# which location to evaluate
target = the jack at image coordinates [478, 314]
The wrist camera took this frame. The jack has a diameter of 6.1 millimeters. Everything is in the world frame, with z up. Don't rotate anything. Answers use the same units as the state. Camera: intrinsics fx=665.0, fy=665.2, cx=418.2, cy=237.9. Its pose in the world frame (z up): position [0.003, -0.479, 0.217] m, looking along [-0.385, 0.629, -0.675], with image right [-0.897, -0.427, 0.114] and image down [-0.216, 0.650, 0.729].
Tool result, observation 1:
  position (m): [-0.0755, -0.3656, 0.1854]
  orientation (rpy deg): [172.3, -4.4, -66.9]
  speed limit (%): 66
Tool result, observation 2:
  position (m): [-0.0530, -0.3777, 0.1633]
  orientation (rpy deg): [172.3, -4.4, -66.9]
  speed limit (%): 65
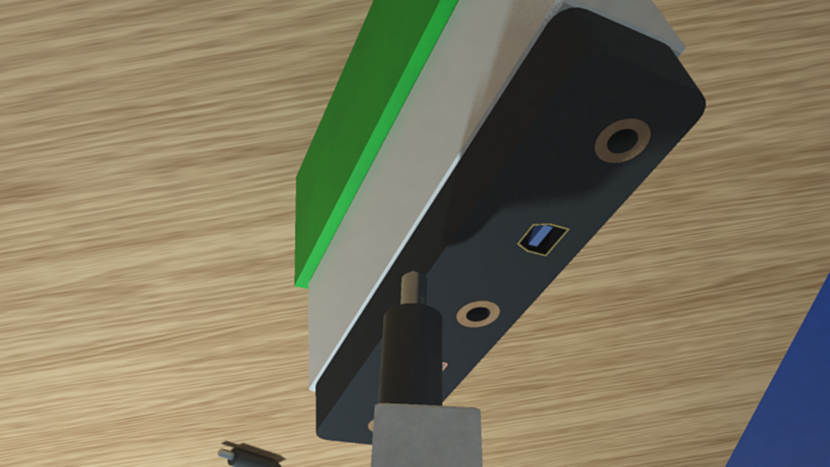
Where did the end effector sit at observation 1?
[-0.0755, -0.3656, 0.1854]

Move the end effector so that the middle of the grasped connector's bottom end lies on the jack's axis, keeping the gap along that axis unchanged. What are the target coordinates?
[-0.0762, -0.3662, 0.1633]
